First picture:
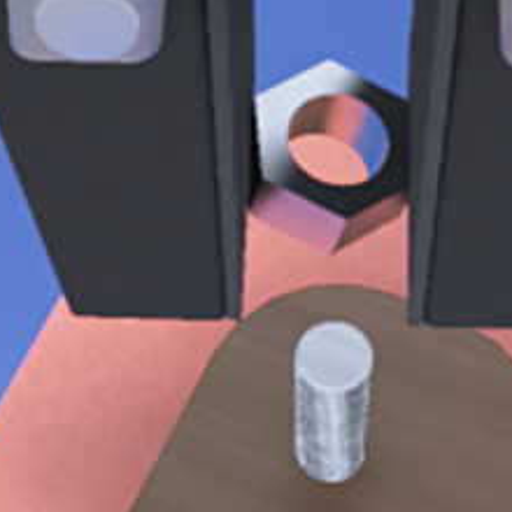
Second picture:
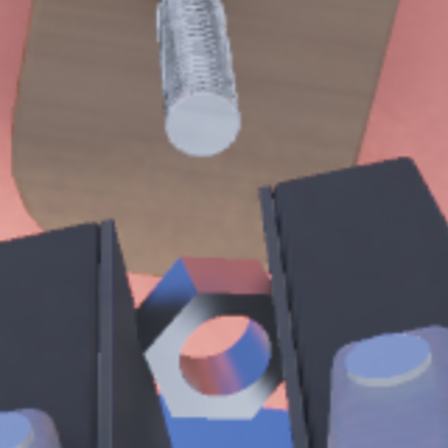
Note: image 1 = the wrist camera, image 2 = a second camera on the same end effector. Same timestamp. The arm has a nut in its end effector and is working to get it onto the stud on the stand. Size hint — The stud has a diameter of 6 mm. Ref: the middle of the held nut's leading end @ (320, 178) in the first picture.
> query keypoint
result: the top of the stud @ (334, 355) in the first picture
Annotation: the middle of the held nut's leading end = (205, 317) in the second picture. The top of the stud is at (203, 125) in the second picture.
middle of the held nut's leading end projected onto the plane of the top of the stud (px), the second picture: (187, 128)
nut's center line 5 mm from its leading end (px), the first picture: (337, 139)
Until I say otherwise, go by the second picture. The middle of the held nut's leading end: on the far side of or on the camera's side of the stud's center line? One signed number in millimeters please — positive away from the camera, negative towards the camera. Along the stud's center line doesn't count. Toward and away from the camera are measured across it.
0.2
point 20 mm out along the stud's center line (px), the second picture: (217, 259)
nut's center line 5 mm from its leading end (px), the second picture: (224, 355)
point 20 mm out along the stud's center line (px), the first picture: (338, 231)
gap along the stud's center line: 27.0 mm
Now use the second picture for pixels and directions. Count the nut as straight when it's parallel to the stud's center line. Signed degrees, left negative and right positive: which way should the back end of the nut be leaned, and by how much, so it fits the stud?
-11°
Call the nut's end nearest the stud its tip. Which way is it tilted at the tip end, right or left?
left
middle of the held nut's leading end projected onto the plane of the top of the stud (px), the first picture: (317, 355)
